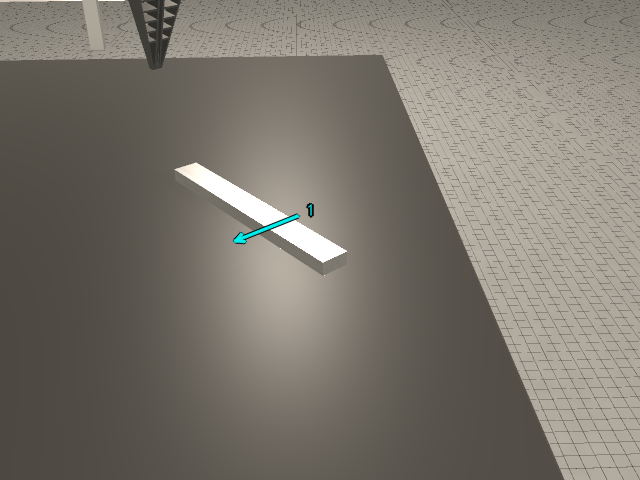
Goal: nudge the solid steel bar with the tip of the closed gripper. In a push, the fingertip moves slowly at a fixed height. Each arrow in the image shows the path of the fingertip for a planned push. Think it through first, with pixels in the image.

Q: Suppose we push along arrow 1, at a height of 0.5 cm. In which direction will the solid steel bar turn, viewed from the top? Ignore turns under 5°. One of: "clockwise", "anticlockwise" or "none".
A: Center of mass: [251, 211]
Path: [297, 216] to [235, 240]
Looking along the push, its line passes 3.3 cm left of the center of mass.
Pushing on the left turns it clockwise.
Answer: clockwise
